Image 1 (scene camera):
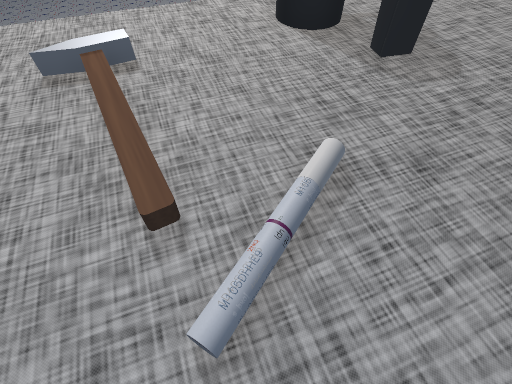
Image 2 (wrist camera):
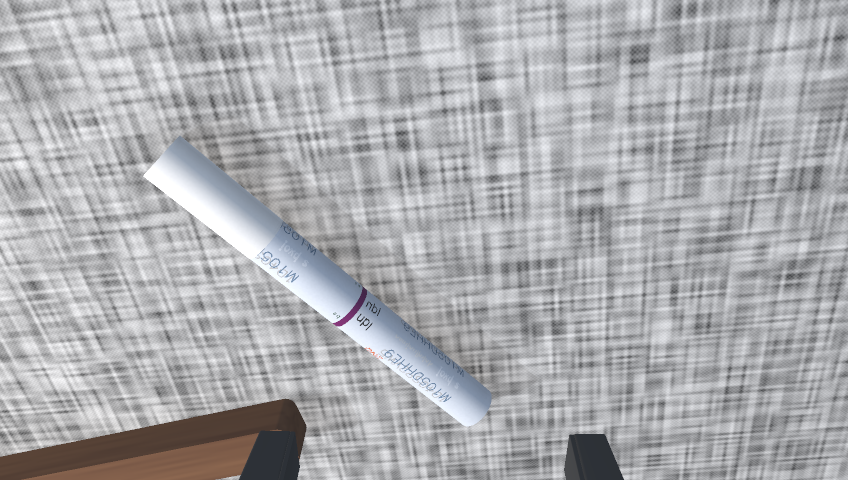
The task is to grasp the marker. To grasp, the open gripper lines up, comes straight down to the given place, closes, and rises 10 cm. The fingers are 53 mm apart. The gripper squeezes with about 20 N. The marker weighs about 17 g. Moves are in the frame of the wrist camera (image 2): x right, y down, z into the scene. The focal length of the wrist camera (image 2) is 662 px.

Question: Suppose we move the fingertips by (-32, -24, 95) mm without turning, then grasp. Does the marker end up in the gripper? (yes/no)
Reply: yes
